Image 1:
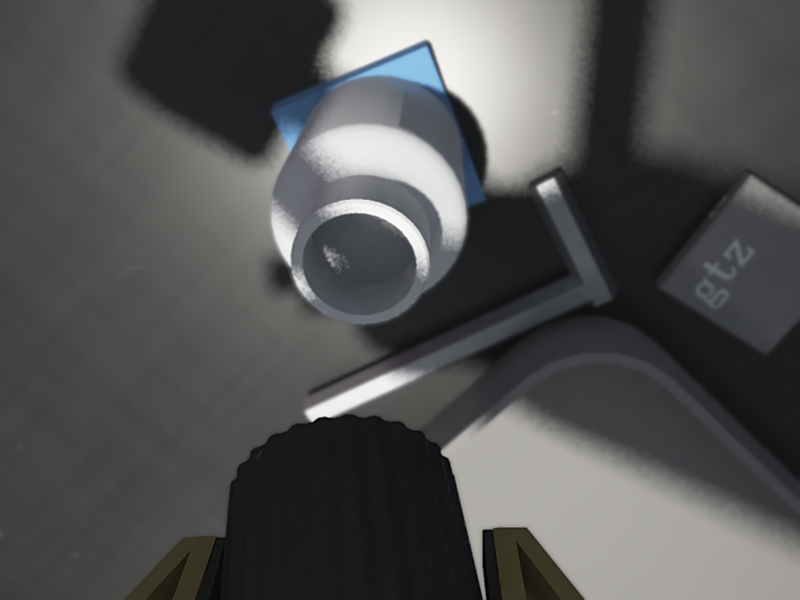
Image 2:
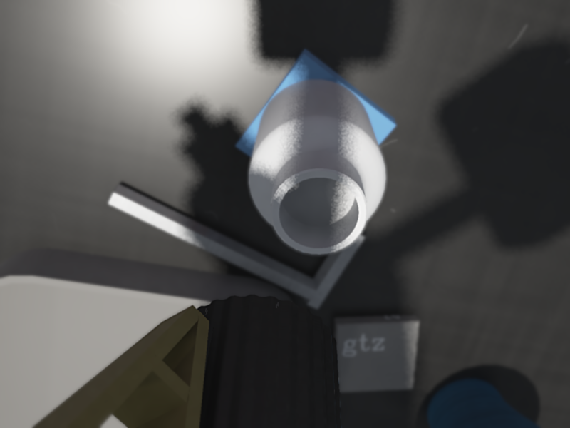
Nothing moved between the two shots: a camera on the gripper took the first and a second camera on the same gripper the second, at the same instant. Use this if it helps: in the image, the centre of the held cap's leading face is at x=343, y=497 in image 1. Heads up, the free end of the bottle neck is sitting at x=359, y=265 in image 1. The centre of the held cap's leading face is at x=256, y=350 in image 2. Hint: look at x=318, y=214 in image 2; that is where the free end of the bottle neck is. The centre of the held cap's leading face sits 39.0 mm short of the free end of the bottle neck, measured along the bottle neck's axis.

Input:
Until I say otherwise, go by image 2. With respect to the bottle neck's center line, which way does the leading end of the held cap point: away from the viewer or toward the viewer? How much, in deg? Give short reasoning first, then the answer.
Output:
If it were straight, the held cap would be seen about 42° from end-on
It's seen about 53° from end-on
Its rear end leans 53 - 42 = 11° away from the viewer, so its leading end points toward the viewer
Final answer: 11° toward
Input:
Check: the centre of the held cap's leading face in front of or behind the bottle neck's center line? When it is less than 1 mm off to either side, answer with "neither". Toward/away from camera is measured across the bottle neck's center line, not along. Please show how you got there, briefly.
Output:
Image 2: leading end at x=256, y=350, bottle neck at x=318, y=214
Image 1: leading end at x=343, y=497, bottle neck at x=359, y=265
Let g be the gap along the axis, d the offset away from image 2's camera, and s the offset to the right in image 2
s ≈ -12.3 mm
In image 2 it looks 24.9 mm out along the axis: 0.47 g + 0.88 d + 0.09 s = 24.9
In image 1 it looks 4.0 mm across the axis (right is positive): 0.94 d + 0.35 s = 4.0
Solving: g = 38.8 mm, d = 8.8 mm
Final answer: Behind
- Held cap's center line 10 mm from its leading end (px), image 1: x=348, y=560
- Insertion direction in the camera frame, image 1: [0.04, -0.49, 0.87]
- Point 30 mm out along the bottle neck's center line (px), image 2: x=322, y=286
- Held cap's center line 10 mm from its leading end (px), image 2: x=252, y=397
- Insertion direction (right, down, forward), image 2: [0.03, -0.47, 0.88]
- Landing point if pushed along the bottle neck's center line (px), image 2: x=268, y=243
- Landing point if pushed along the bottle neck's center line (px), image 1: x=367, y=341
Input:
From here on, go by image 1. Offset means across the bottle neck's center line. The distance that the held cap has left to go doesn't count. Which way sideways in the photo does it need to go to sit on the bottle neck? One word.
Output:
left
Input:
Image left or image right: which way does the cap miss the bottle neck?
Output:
Image right
